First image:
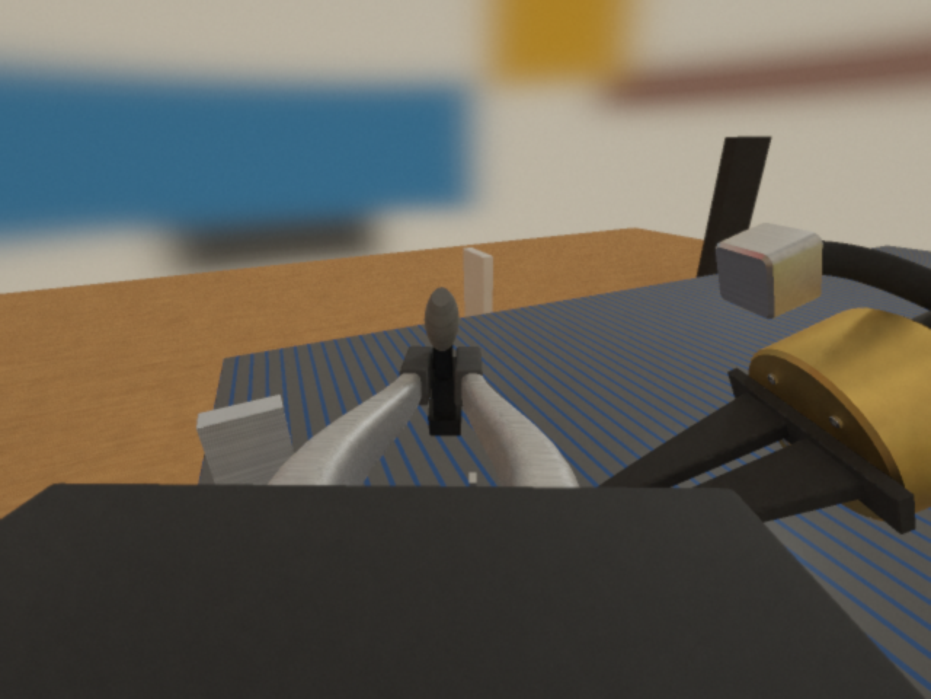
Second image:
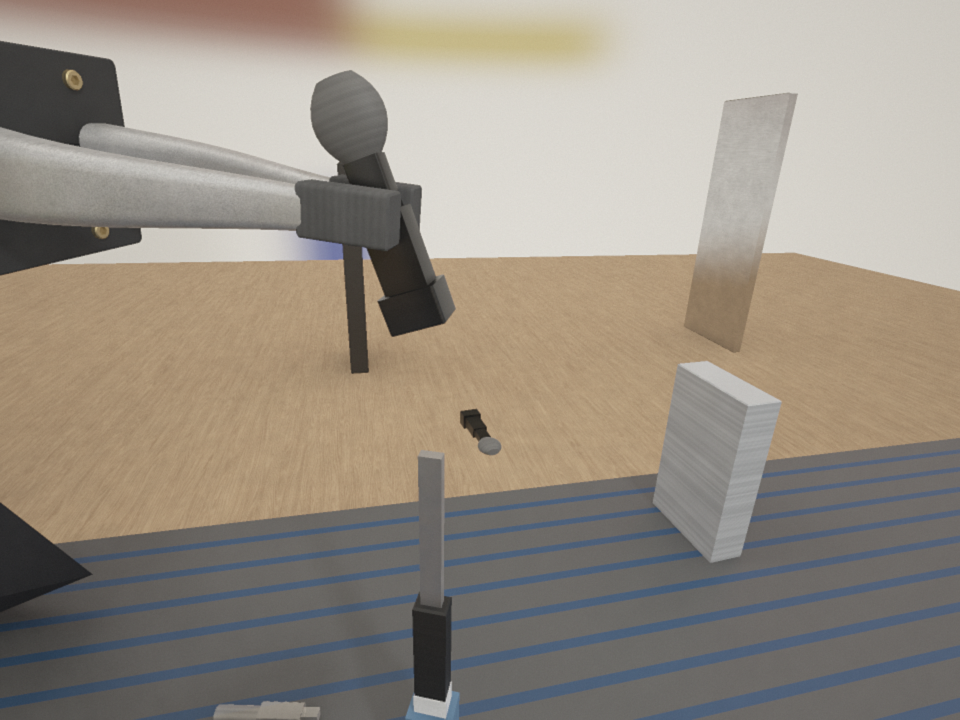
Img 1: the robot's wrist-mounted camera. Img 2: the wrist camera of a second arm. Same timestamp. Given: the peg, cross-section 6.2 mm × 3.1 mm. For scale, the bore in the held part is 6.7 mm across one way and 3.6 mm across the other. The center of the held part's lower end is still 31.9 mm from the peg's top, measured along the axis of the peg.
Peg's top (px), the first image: (472, 477)
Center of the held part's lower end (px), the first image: (445, 420)
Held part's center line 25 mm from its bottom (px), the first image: (444, 375)
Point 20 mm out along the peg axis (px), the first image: (471, 438)
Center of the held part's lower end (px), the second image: (424, 323)
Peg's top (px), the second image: (431, 454)
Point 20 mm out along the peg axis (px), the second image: (430, 383)
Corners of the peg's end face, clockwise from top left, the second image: (421, 449), (444, 452), (441, 459), (417, 456)
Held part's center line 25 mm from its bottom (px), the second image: (388, 226)
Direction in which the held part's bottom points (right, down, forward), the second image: [0.31, 0.90, 0.31]
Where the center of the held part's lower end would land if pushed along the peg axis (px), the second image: (425, 433)
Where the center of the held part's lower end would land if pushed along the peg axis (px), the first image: (449, 485)
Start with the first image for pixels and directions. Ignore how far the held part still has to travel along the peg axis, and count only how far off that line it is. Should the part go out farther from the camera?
Yes
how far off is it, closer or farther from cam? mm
closer, 4.0 mm
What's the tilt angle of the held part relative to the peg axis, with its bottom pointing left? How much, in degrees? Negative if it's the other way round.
+1
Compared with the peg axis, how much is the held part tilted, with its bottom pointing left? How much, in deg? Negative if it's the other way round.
+1
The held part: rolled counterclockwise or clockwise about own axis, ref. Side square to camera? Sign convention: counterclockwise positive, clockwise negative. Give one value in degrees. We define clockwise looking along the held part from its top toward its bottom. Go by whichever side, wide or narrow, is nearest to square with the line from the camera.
-4
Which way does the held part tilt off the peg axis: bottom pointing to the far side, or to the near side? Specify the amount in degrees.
19° to the far side
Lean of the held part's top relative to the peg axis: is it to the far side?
No
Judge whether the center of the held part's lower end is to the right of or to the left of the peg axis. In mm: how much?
9.9 mm left
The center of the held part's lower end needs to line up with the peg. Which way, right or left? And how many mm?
9.9 mm right
